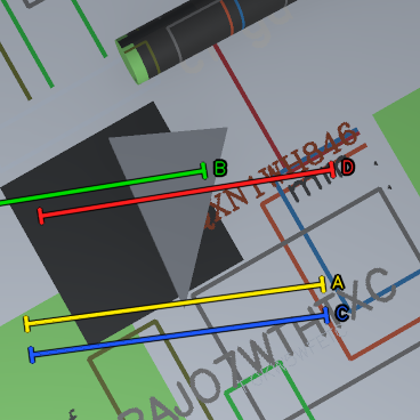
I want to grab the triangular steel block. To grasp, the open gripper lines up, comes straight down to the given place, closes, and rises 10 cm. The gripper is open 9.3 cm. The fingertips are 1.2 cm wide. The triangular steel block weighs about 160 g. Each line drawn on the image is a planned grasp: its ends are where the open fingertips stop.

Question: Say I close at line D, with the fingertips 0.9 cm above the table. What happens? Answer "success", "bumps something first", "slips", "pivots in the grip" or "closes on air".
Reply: success
